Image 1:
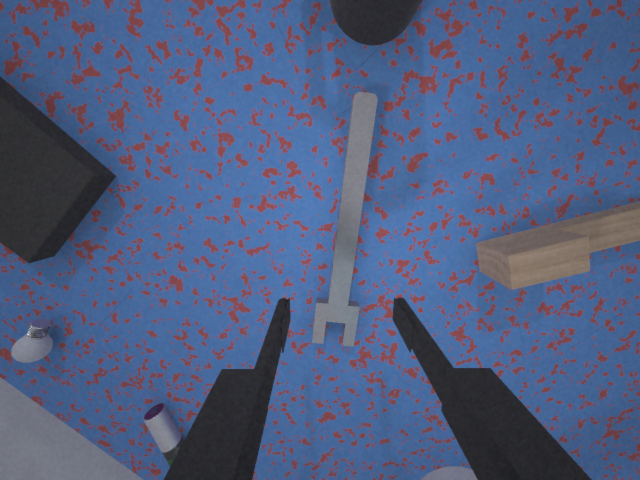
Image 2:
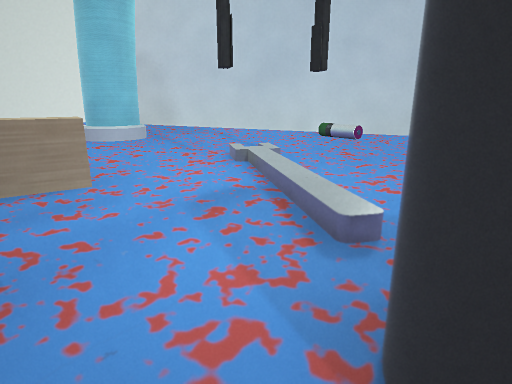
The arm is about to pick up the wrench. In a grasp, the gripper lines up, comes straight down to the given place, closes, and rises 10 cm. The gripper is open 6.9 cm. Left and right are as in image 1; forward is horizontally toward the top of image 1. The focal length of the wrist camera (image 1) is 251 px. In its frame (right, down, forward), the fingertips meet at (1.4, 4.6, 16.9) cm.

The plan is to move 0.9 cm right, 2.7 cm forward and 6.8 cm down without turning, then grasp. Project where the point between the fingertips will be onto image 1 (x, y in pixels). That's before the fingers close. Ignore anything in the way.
(346, 244)

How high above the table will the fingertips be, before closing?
0.7 cm

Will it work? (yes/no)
yes

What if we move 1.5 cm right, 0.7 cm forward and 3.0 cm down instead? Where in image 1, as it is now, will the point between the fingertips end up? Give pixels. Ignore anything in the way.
(358, 281)

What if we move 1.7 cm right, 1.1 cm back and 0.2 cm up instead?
(366, 326)

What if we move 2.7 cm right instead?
(382, 308)

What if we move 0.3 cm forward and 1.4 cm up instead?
(343, 316)
